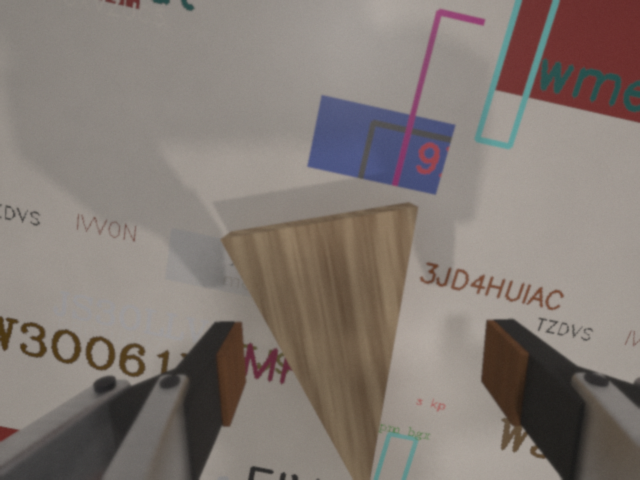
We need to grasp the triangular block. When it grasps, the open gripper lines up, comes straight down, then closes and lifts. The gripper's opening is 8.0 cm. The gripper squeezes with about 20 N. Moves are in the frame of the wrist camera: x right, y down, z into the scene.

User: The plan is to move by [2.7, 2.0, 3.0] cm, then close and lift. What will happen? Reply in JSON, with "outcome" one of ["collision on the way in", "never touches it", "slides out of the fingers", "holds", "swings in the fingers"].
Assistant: {"outcome": "collision on the way in"}

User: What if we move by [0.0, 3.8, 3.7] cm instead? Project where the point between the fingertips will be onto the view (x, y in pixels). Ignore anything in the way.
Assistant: [352, 411]

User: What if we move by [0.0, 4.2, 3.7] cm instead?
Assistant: [352, 421]

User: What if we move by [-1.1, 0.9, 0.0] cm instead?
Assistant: [330, 378]
